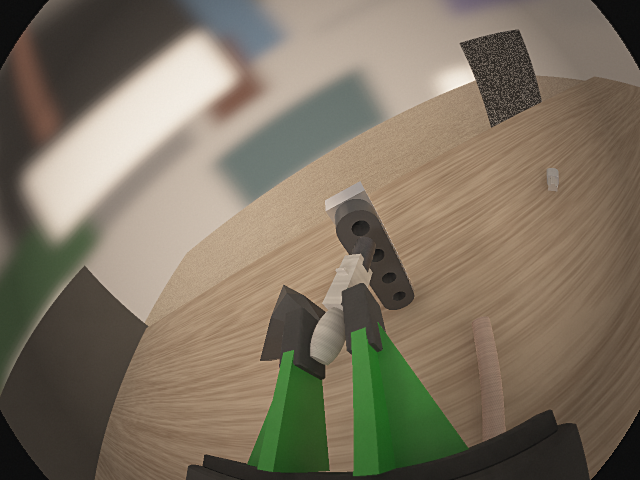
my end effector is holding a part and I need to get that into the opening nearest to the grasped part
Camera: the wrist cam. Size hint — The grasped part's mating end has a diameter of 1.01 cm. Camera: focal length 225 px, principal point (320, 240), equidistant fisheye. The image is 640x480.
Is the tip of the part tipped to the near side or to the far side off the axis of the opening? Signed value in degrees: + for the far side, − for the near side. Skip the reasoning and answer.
-6

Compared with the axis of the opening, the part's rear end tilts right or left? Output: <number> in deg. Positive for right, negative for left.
-26

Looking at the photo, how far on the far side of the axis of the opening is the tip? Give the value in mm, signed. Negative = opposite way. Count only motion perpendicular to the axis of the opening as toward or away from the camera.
-3

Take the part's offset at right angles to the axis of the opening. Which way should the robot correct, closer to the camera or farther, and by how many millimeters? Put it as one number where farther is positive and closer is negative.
+3 mm
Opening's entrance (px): (360, 228)
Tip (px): (366, 243)
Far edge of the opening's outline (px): (362, 235)
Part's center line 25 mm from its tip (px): (350, 286)
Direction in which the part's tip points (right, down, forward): [0.39, -0.69, 0.61]
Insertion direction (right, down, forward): [0.00, -0.56, 0.83]
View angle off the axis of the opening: 32°
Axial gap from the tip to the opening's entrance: 20 mm
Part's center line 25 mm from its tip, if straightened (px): (376, 280)
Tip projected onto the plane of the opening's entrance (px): (360, 223)
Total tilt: 27°
